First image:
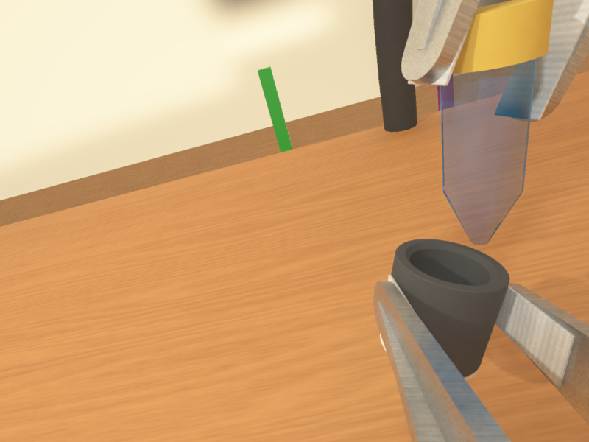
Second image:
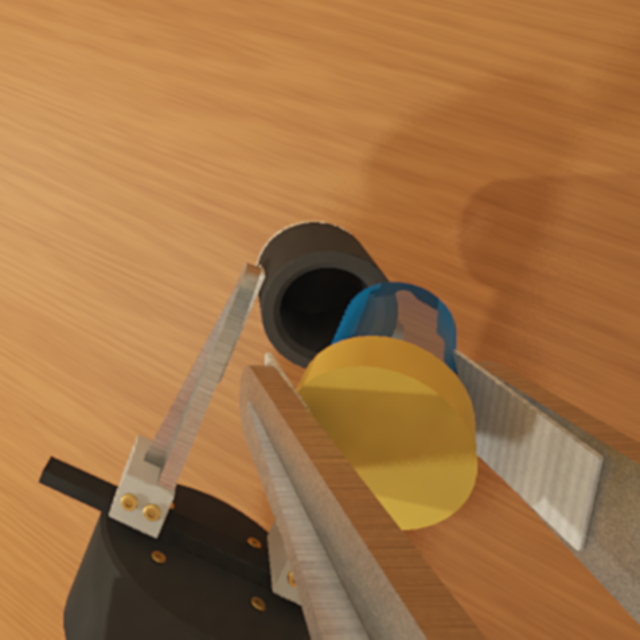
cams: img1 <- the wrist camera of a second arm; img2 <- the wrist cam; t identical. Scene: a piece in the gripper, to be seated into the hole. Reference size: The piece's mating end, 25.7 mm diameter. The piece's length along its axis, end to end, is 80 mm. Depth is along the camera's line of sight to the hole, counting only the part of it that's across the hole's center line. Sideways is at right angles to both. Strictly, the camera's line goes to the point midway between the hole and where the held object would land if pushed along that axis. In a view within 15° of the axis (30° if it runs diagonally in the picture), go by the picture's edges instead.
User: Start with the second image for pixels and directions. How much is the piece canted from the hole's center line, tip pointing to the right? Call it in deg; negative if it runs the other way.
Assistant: 15
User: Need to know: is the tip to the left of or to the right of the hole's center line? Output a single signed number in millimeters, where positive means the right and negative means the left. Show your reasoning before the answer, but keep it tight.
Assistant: Tip at (404, 301), hole at (328, 313)
Gap along the axis ≈ 3.4 mm
Pushed straight in, it lands at (400, 297)
Its miss has a component of 71.3 px to the right
Scale that way ≈ 3.62 px/mm
Offset = 71.3 / 3.62 = 19.7 mm
Answer: 19.7
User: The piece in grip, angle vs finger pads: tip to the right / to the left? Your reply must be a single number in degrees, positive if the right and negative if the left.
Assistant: 30
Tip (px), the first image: (479, 240)
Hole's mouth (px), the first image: (449, 261)
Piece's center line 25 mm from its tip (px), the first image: (481, 183)
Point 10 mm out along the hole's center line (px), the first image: (456, 236)
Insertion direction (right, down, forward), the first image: [-0.05, 0.92, 0.38]
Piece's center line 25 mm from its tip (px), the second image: (397, 333)
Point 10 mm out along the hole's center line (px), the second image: (333, 326)
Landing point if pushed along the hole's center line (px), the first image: (477, 248)
